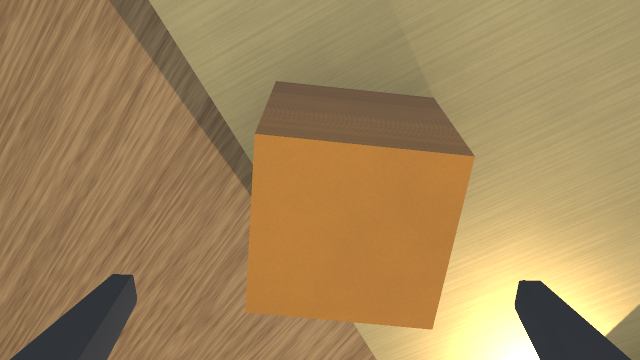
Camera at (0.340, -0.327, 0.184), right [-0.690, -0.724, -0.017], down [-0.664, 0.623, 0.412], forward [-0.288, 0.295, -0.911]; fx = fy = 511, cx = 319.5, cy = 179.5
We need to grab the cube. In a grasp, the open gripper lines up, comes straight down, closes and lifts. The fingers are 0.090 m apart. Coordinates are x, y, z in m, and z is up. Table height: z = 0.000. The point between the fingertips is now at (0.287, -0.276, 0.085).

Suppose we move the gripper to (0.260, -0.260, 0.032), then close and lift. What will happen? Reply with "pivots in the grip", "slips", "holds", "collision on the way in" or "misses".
holds

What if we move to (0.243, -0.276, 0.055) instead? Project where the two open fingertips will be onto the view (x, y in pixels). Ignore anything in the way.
(278, 312) and (564, 317)

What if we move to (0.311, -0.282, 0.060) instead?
(108, 162) and (450, 166)

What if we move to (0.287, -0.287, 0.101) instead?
(142, 304) and (591, 311)
